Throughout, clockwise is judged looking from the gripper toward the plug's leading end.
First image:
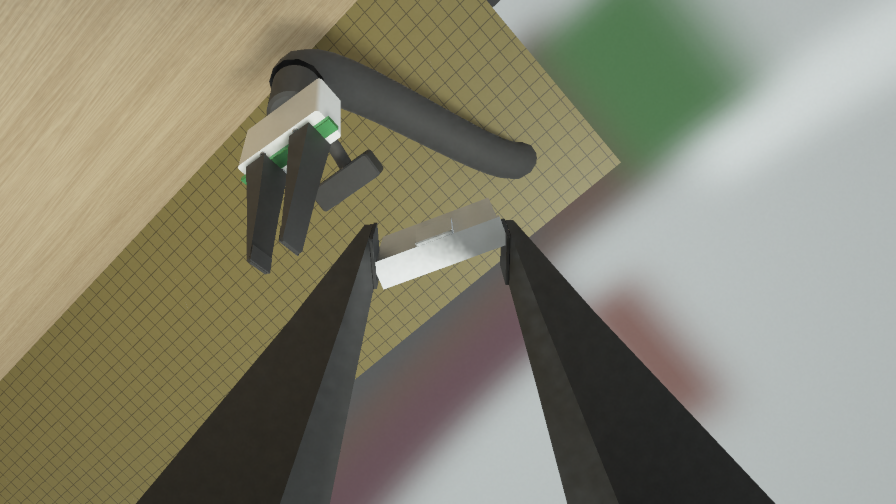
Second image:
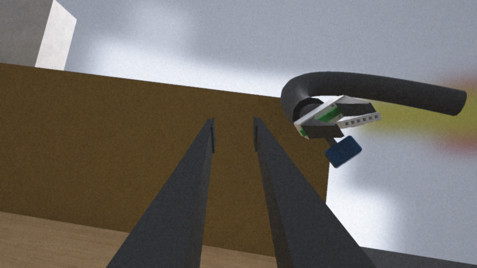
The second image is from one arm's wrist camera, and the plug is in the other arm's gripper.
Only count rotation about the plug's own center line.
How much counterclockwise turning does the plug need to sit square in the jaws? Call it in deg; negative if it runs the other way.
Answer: -19.3
